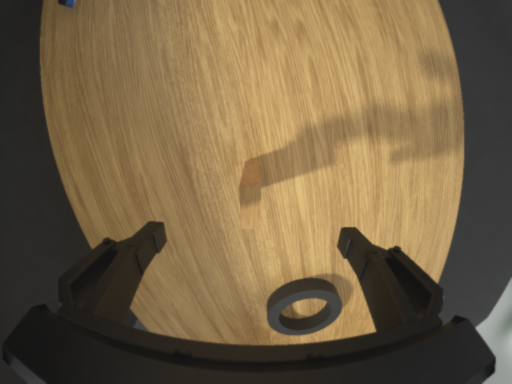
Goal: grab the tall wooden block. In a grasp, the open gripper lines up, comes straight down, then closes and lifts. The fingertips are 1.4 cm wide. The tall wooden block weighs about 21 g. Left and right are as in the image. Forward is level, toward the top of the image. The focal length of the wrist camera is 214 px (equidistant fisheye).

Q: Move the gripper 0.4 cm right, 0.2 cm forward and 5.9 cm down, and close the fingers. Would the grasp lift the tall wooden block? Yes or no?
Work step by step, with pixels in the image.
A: Open fingertips: (195, 195) and (319, 198)
Their height above the table: 4.6 cm
Way in: clear.
The fingers overlap it by 3.9 cm from their tips.
Width at the pads: 1.5 cm
Once gripped, the pads press on it head-on.
Weight: about 21 g
Center of mass: (251, 188), 0.7 cm horizontally from the middle of where it's gripped
The pads can hold that.
Answer: Yes

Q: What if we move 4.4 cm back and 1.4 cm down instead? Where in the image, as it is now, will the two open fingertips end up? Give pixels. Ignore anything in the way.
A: (183, 272) and (321, 276)

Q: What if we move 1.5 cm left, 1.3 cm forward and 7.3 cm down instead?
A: (179, 178) and (296, 181)

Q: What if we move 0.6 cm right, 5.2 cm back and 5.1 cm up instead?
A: (169, 352) and (352, 352)
